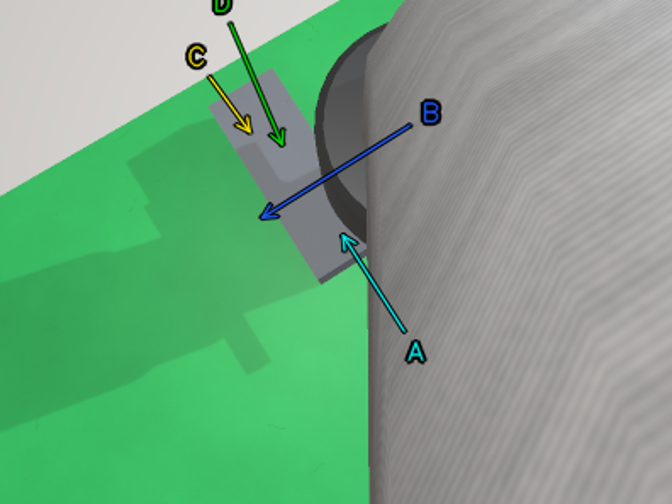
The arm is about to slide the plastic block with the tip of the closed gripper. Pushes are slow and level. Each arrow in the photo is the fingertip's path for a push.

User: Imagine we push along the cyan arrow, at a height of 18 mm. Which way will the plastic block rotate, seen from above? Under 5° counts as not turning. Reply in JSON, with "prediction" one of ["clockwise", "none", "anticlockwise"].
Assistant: {"prediction": "none"}
